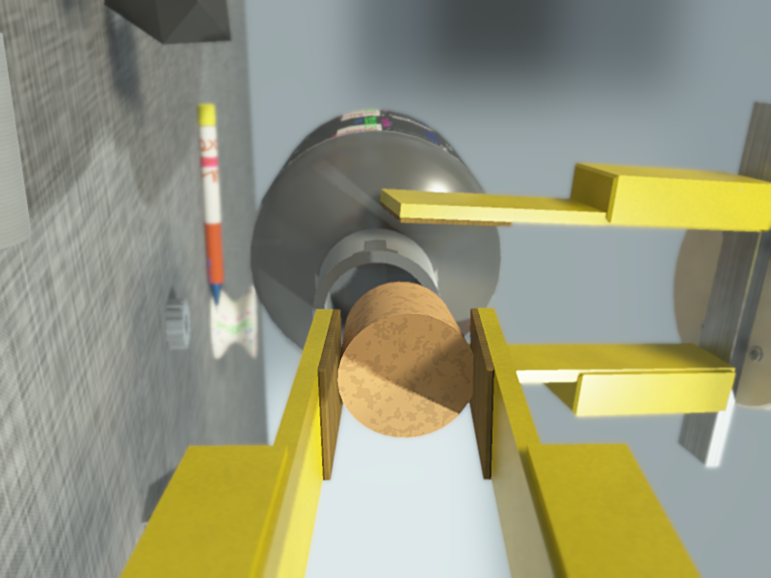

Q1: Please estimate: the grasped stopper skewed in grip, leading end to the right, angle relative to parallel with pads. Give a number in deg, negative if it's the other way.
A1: -5
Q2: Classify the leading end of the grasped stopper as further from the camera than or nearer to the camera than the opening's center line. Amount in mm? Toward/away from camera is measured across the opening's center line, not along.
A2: nearer, 2.9 mm
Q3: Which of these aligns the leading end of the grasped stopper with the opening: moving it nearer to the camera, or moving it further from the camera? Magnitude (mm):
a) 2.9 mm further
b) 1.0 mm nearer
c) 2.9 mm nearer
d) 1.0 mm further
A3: a
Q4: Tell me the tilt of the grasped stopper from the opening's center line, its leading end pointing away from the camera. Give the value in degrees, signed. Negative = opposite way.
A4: -3
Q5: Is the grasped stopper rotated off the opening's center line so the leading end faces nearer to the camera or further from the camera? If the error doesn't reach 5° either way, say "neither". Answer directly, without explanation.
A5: neither
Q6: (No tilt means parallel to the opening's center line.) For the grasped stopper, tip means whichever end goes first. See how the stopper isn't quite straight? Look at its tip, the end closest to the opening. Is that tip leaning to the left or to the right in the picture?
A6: Left
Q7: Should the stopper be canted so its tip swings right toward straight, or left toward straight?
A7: Right
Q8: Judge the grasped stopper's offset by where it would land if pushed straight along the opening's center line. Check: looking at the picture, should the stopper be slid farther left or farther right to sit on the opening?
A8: Farther left
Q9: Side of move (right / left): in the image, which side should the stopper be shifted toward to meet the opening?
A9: Left
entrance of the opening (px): [377, 313]
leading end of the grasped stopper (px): [399, 332]
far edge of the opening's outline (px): [380, 361]
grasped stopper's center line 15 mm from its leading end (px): [404, 361]
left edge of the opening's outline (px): [324, 316]
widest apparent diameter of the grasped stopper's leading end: 108 px
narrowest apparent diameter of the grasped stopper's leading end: 98 px
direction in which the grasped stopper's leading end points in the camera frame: [-0.07, -0.36, 0.93]
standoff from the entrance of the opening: 22.4 mm
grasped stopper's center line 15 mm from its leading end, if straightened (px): [401, 358]
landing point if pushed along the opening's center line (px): [395, 301]
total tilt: 4°
